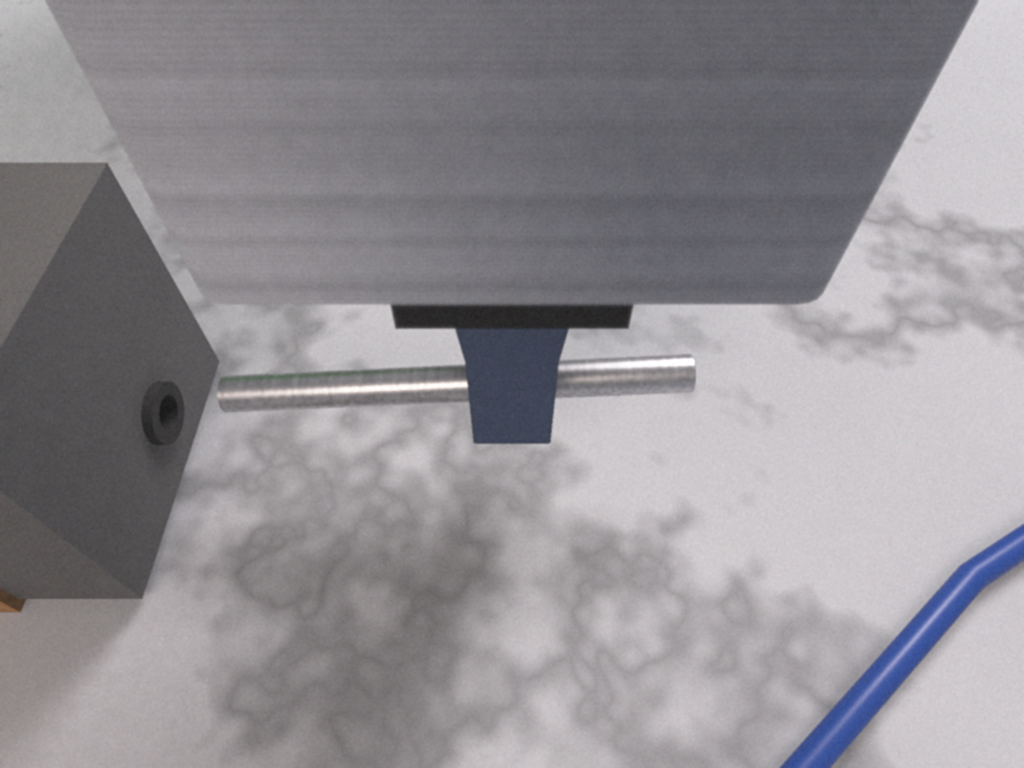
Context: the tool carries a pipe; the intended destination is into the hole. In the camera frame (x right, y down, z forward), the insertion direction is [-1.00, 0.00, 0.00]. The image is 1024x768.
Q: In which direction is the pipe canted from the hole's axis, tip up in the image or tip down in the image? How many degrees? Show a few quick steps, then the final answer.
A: Tip at (226,394)
50 mm back along its center line: (447,384)
If it were straight, that would be at (448,394)
The difference has a component of 9.6 px up in the image
At about 4.49 px/mm, that's 9.6 / 4.49 = 2.1 mm
Its back end leans asin(2.1 / 50) = 2° that way, so its tip points down in the image
Final answer: Down, 2°
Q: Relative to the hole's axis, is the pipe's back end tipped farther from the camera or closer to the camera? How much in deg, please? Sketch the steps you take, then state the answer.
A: If it were straight, the pipe would be seen about 67° from end-on
It's seen about 64° from end-on
Its back end leans 67 - 64 = 3° closer to the camera, so its tip points farther from the camera
Final answer: Closer, 3°
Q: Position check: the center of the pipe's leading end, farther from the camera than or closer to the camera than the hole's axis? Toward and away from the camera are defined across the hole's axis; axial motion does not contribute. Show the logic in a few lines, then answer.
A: Tip at (226,394), hole at (168,413)
Gap along the axis ≈ 18.2 mm
Pushed straight in, it lands at (145,394)
Its miss has a component of 24.0 px closer to the camera
Scale that way ≈ 2.26 px/mm
Offset = 24.0 / 2.26 = 10.6 mm
Final answer: Closer
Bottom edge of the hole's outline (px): (168,431)
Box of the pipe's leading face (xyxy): [217, 375, 234, 412]
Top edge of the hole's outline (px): (169,394)
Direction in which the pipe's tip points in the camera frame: [-1.00, 0.04, 0.05]
